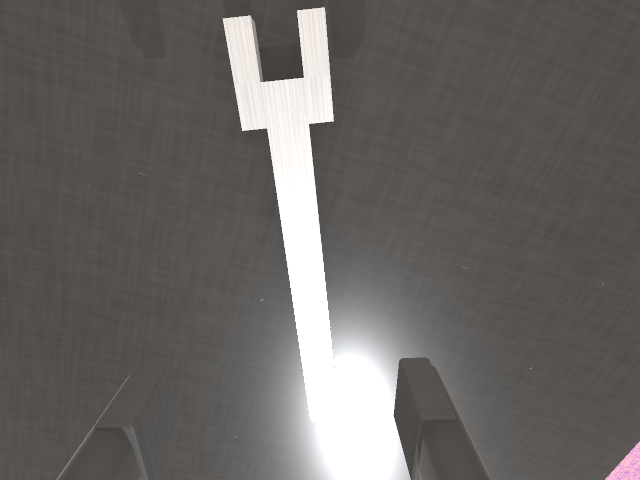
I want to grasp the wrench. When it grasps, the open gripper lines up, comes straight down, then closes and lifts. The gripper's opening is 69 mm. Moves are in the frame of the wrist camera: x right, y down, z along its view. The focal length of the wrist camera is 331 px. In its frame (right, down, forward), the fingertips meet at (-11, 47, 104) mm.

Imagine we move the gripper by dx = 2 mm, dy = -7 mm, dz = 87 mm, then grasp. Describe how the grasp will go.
It's held firmly, and lifts cleanly.
